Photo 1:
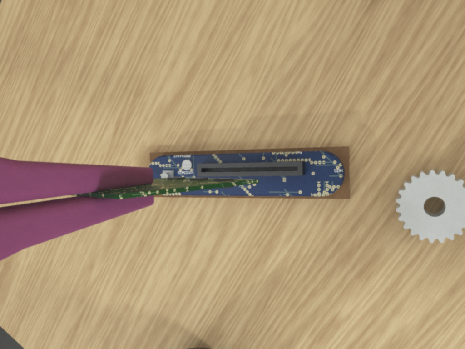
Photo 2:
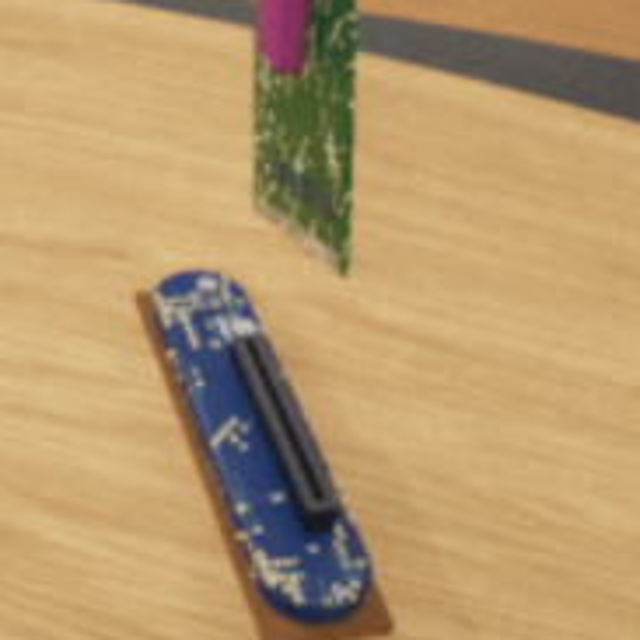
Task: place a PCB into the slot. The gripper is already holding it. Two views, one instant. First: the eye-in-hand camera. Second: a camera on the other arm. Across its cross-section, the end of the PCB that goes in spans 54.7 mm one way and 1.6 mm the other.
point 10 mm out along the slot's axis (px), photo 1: (241, 170)
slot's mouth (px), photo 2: (282, 415)
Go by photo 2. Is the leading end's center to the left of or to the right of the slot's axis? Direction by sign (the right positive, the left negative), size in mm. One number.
-2.6
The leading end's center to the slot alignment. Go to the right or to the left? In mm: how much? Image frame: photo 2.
right, 2.6 mm
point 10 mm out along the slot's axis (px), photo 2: (288, 381)
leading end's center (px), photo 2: (297, 241)
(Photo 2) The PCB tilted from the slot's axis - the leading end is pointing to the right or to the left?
right
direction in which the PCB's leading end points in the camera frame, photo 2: [0.01, 0.89, 0.46]
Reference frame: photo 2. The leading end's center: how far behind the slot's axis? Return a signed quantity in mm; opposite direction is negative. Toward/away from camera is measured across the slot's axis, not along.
0.2
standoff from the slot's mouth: 46.5 mm
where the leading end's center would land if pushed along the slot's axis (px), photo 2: (271, 412)
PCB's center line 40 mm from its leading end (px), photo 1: (137, 186)
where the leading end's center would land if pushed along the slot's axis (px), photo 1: (245, 173)
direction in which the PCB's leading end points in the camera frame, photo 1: [0.66, -0.06, 0.75]
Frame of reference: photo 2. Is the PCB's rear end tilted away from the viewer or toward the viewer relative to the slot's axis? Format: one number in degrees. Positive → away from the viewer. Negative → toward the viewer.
18
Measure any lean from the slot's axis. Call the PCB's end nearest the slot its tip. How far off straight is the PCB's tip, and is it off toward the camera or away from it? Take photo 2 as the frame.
18°, toward the camera
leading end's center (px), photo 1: (210, 180)
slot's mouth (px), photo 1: (247, 169)
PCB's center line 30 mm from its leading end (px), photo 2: (299, 95)
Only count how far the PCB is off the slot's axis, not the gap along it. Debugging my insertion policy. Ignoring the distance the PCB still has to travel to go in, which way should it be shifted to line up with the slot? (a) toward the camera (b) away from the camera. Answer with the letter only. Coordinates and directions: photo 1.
a
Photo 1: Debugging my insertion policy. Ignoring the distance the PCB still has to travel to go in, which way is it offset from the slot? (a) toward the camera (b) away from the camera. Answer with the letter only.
b
